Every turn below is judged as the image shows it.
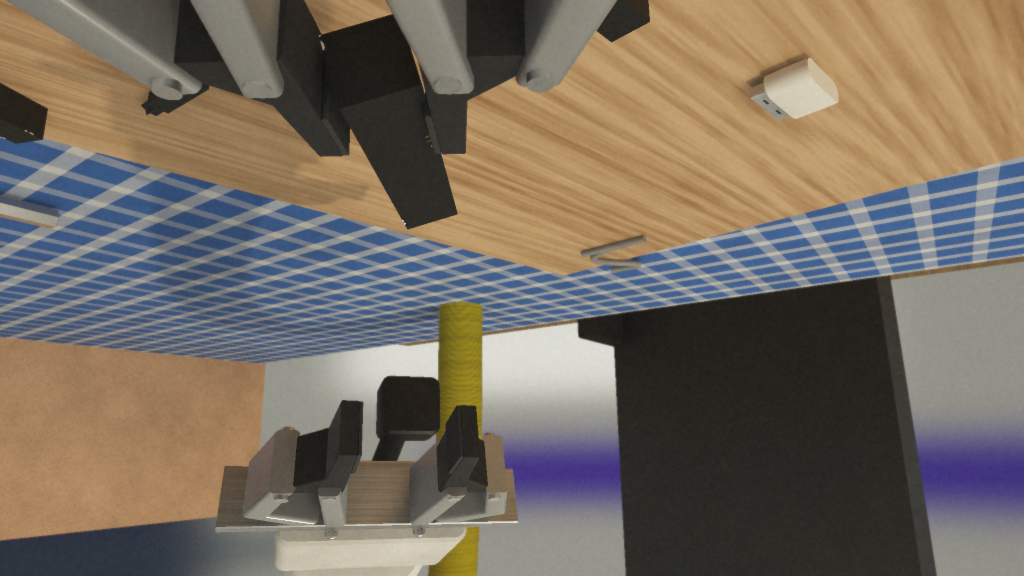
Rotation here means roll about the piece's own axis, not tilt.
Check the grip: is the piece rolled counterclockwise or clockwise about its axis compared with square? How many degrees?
counterclockwise, 17°
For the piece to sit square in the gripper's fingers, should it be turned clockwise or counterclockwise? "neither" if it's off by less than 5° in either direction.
clockwise
